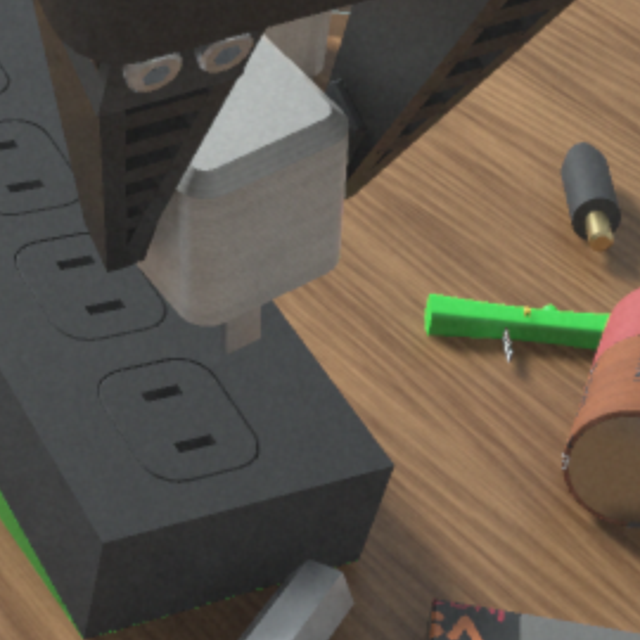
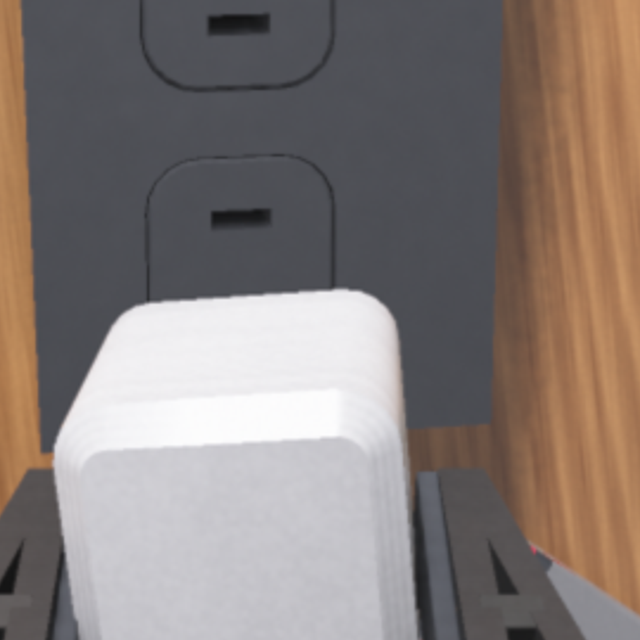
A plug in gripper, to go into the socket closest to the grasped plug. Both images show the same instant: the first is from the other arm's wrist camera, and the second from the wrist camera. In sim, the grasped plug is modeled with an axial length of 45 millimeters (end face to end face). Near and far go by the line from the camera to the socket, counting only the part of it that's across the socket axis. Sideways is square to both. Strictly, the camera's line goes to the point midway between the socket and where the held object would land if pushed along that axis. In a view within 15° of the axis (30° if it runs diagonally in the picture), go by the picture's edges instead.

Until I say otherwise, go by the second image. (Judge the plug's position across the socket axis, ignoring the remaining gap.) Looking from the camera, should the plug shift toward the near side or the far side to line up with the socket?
Near side
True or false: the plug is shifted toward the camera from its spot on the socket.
False
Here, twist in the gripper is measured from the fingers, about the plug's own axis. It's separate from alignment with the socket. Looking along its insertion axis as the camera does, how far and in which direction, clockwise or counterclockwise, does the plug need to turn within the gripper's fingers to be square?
It needs to turn 6° clockwise in the fingers.
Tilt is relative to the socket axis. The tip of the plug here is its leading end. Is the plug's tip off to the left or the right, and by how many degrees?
The right, 12°
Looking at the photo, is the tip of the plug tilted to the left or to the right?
To the right.
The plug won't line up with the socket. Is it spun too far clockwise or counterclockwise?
It's spun 5° too far counterclockwise.
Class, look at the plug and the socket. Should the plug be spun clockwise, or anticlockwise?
clockwise
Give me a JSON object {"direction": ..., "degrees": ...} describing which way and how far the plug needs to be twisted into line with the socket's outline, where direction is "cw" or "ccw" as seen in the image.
{"direction": "cw", "degrees": 5}
